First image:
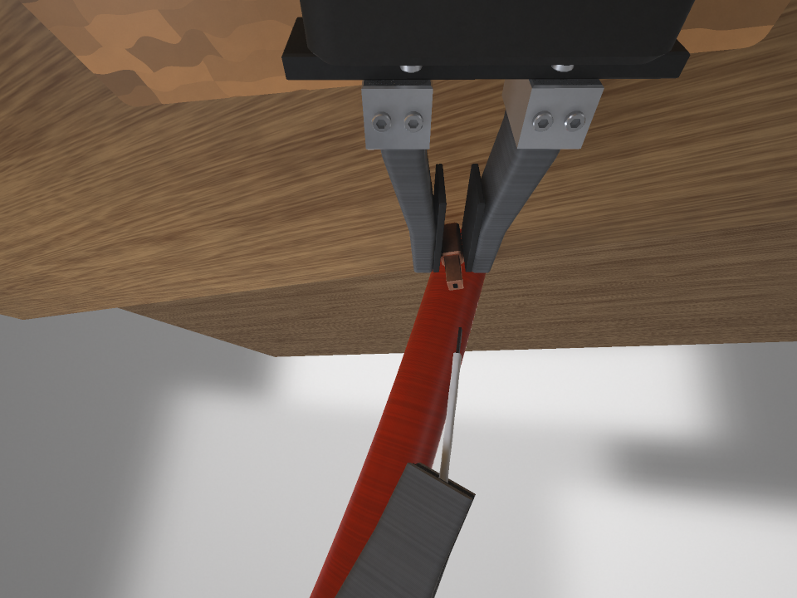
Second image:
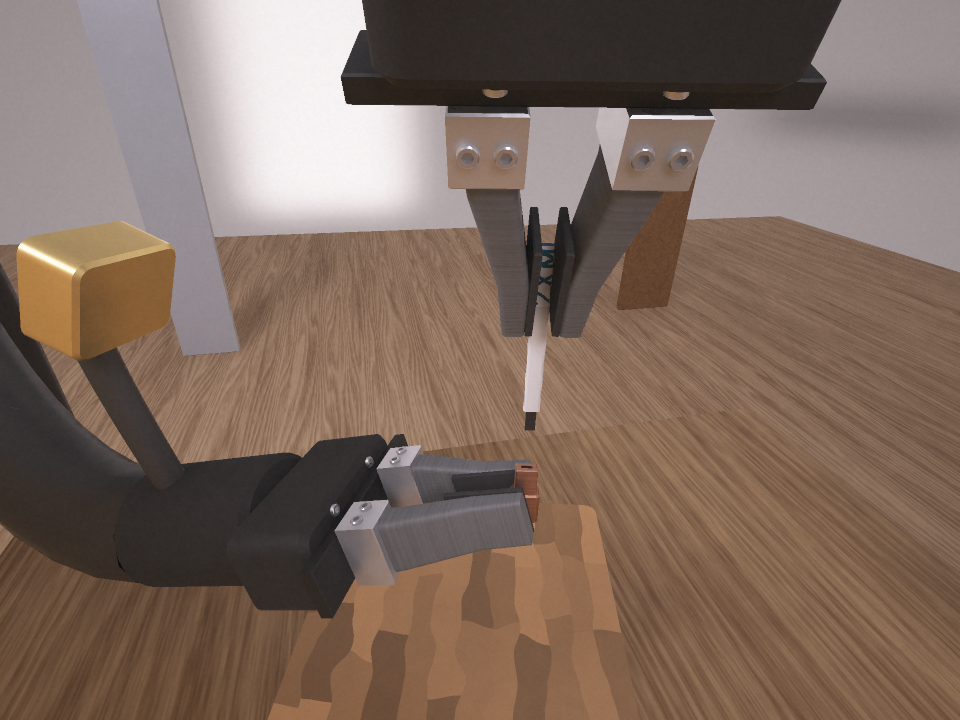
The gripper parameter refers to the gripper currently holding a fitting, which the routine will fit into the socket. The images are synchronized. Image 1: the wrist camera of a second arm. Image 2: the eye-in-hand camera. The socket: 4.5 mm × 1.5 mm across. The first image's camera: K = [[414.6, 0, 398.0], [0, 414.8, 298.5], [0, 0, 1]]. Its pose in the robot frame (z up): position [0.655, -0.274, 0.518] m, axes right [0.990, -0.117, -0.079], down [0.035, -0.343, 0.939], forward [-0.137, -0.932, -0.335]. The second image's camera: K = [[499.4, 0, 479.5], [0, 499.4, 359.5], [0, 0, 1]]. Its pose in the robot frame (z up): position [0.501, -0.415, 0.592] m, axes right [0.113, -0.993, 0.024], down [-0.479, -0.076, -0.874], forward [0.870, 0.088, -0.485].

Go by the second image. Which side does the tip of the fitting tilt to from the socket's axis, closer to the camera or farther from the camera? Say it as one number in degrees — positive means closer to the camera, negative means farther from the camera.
-12.7

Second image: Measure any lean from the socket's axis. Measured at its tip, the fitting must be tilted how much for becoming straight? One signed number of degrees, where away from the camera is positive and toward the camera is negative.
-12.7°

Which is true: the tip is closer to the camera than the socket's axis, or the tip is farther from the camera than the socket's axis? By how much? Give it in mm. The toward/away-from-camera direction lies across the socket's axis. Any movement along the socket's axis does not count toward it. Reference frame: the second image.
0 mm

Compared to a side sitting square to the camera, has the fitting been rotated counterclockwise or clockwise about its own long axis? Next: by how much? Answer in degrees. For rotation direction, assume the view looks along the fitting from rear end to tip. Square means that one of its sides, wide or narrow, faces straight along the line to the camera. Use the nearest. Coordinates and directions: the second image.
Can't tell exactly from this view: probably between 3.0° clockwise and 41.0° counterclockwise. A closer look or another angle would help.
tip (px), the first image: [460, 328]
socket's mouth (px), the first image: [455, 285]
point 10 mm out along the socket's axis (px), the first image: [458, 311]
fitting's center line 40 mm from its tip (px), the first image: [447, 444]
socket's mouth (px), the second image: [526, 466]
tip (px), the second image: [529, 429]
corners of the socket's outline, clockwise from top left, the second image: [521, 465], [532, 466], [532, 468], [521, 467]
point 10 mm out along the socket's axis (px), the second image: [528, 444]
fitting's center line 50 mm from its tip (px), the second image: [539, 314]
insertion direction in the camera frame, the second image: [-0.04, 0.93, 0.36]
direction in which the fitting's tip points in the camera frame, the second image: [-0.01, 0.83, 0.55]
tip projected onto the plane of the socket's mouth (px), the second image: [526, 466]
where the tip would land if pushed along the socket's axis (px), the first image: [455, 285]
